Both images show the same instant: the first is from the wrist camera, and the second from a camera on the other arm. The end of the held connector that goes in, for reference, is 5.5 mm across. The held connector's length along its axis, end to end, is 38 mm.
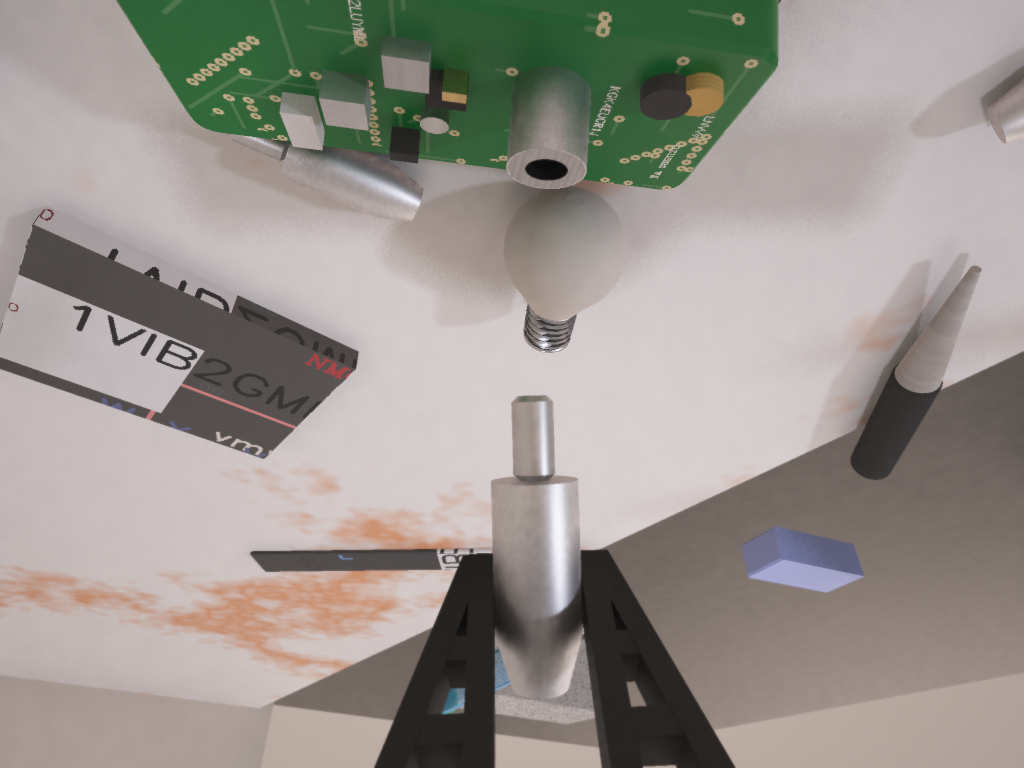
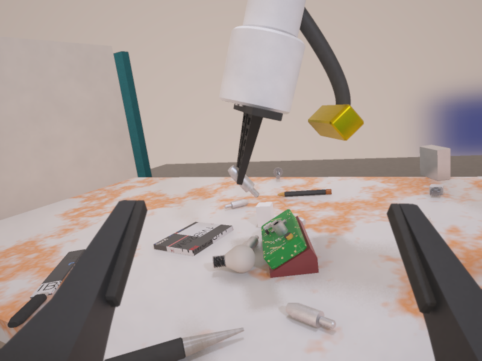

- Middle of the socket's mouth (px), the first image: (546, 169)
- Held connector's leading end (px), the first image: (532, 395)
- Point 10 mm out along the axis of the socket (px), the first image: (542, 237)
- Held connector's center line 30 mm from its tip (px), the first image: (538, 626)
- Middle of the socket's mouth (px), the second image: (276, 223)
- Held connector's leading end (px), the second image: (257, 196)
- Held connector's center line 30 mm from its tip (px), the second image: (236, 173)
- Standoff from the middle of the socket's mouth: 32 mm
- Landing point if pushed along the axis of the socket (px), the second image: (277, 222)
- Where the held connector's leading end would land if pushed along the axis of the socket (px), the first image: (546, 166)

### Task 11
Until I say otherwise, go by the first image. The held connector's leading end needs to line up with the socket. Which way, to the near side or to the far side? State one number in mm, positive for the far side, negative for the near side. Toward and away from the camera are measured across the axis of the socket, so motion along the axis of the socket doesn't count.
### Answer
1

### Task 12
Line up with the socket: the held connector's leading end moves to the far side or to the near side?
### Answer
Far side

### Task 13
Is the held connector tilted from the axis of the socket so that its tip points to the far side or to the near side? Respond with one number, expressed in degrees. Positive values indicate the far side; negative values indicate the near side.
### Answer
-8.2

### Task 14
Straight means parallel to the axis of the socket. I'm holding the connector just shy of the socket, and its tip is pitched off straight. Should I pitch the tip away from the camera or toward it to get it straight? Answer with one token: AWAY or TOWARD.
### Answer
AWAY

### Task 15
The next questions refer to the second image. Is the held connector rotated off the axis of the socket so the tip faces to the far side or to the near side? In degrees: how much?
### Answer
Far side, 5.4°

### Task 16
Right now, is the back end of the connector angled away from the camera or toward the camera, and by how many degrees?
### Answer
Toward the camera, 5.4 degrees
